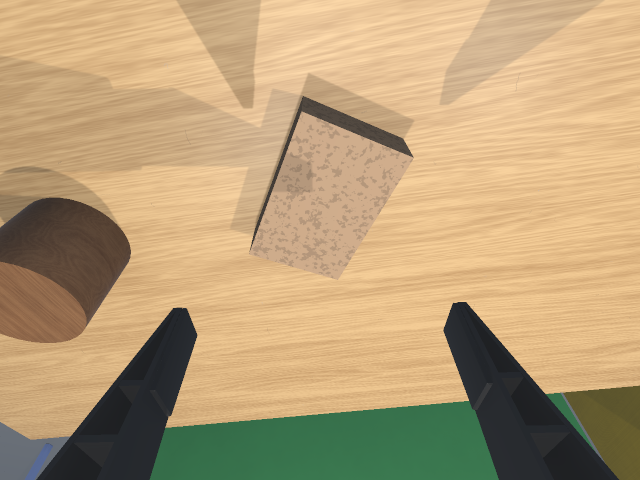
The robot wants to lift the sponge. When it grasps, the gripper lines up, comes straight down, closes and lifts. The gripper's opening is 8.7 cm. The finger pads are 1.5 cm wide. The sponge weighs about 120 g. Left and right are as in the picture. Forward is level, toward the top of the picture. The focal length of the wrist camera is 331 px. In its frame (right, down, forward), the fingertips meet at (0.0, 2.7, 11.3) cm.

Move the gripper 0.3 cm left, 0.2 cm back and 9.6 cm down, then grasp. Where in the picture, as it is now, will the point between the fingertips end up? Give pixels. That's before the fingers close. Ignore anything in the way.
(311, 186)

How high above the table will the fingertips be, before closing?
1.6 cm

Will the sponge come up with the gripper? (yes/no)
no

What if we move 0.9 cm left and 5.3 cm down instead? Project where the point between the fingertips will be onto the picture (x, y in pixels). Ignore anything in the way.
(299, 227)

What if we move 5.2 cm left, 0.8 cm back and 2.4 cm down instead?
(193, 285)

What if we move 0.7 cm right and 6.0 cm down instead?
(332, 219)

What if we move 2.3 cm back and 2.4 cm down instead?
(319, 308)

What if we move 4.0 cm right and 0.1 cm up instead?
(436, 319)

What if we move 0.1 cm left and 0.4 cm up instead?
(318, 329)

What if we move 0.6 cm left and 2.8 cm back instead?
(303, 365)

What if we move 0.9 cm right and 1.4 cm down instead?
(343, 288)
